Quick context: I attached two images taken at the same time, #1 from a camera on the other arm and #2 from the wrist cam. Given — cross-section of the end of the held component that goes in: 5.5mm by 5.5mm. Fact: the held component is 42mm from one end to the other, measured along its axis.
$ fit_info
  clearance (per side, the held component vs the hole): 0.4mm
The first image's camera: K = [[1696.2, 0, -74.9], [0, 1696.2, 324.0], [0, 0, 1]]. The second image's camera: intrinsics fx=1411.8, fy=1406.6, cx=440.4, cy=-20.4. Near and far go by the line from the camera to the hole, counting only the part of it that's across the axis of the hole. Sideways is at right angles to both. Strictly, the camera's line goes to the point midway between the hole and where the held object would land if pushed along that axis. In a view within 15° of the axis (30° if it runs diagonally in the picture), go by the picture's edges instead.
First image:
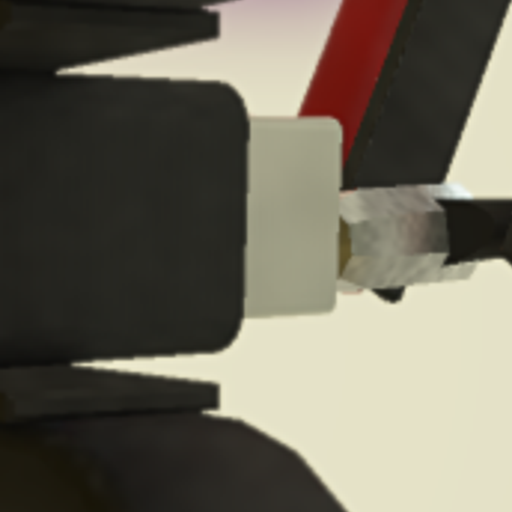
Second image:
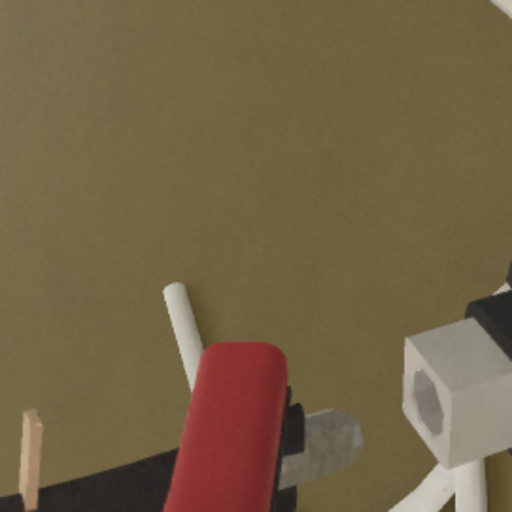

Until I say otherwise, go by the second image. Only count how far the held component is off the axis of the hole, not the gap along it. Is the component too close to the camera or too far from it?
Too far
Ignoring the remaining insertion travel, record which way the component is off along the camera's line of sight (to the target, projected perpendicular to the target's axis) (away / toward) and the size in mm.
Away, 2.9 mm
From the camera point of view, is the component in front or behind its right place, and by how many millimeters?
Behind, 2.9 mm
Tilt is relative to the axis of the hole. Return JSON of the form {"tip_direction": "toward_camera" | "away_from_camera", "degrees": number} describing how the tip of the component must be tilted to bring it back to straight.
{"tip_direction": "toward_camera", "degrees": 6}
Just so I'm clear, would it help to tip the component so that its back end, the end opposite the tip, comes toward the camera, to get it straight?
No
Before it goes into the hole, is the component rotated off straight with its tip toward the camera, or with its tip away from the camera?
It's rotated with its tip away from the camera.
